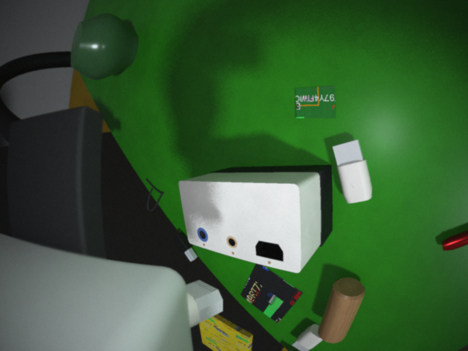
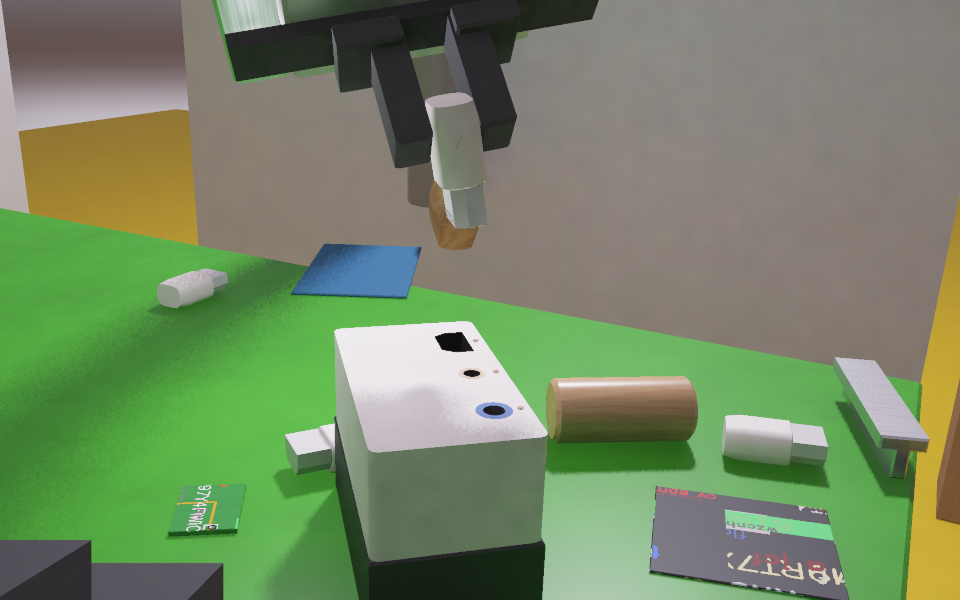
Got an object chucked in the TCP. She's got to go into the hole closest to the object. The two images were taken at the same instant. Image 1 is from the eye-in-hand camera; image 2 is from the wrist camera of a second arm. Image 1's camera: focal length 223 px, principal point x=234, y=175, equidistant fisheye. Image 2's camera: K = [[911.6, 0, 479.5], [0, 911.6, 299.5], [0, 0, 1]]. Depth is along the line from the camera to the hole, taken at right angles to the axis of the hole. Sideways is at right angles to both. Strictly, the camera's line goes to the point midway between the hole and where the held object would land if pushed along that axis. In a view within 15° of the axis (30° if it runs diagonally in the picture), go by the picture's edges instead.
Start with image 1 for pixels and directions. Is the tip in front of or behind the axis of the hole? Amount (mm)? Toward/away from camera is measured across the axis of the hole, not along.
behind, 5 mm

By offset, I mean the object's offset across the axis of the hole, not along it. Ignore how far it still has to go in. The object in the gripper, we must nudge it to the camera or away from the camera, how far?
To the camera, 5 mm.

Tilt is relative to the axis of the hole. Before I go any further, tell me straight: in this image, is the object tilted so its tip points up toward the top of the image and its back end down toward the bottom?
No

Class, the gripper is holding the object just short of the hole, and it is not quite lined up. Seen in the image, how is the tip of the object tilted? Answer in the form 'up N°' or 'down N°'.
down 10°
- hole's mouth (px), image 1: x=268, y=250
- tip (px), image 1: x=209, y=294
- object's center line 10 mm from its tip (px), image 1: x=192, y=301
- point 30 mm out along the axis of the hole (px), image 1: x=238, y=275
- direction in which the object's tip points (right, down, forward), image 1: [0.68, 0.00, 0.73]
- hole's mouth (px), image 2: x=453, y=342
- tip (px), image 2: x=465, y=219
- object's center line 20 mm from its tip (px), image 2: x=457, y=163
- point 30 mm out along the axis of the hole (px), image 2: x=454, y=263
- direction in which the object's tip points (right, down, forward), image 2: [0.13, 0.90, 0.42]
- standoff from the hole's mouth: 47 mm
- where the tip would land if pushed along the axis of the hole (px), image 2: x=462, y=346
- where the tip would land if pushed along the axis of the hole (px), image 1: x=262, y=252
